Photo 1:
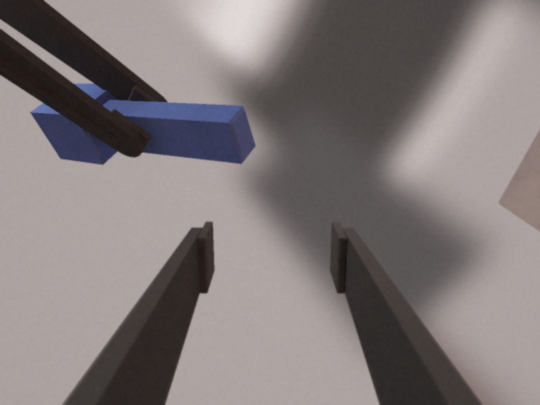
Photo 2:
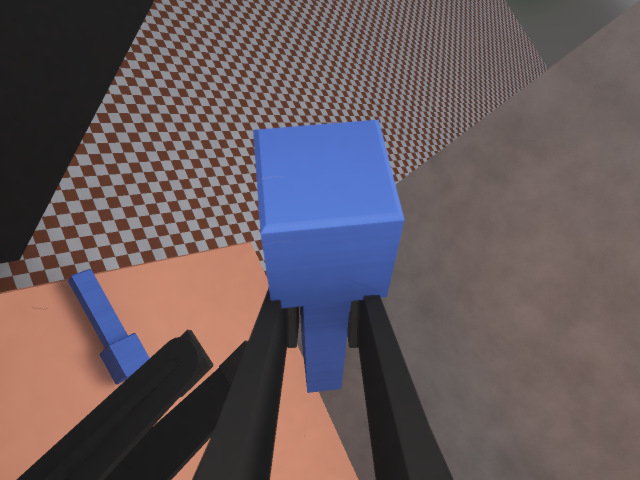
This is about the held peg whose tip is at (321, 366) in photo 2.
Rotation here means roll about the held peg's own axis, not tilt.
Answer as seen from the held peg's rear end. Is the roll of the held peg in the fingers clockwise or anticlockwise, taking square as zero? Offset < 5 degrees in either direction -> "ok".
Anticlockwise
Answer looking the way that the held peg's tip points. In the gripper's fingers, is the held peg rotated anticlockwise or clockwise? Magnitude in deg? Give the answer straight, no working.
Anticlockwise, 7 degrees
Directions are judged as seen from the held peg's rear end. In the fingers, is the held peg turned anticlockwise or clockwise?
Anticlockwise
